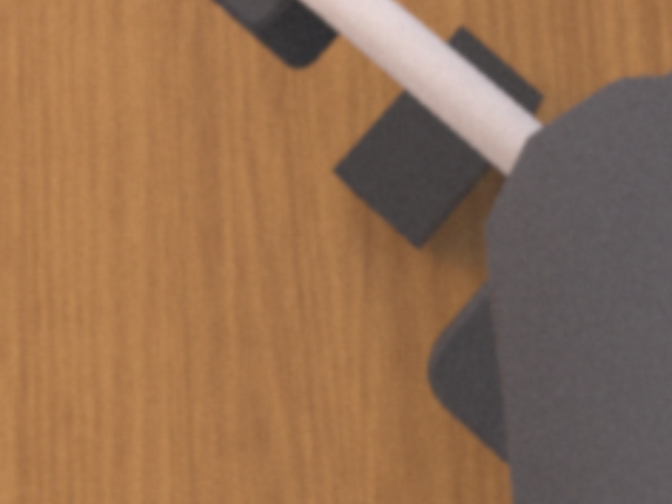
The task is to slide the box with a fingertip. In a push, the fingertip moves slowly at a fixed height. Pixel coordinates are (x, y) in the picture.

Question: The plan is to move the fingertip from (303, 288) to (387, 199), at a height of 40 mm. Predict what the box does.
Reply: It slides along with almost no turn.
